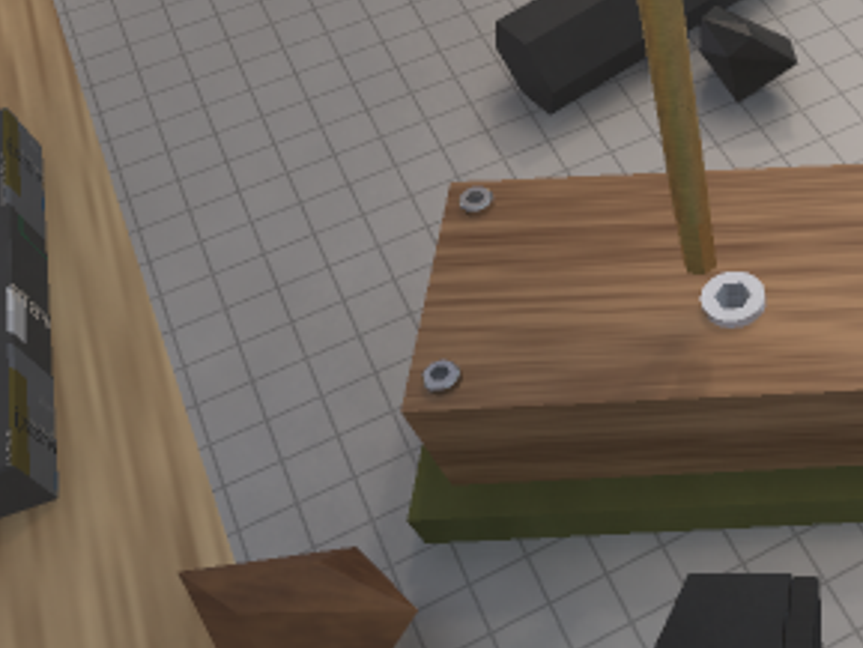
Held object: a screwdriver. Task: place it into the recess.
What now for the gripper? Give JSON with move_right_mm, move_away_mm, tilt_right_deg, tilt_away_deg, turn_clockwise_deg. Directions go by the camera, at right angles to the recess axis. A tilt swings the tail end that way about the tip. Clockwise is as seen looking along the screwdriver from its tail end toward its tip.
{"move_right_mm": 3.8, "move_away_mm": 1.3, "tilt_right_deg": -3, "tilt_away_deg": -4, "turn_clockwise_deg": -11}
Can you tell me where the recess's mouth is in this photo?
(732, 295)
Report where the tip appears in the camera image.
(700, 265)
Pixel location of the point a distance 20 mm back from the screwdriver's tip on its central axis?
(683, 155)
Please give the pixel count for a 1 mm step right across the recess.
6.5
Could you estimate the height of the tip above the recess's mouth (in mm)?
9.5
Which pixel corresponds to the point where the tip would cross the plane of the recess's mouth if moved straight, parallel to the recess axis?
(710, 306)
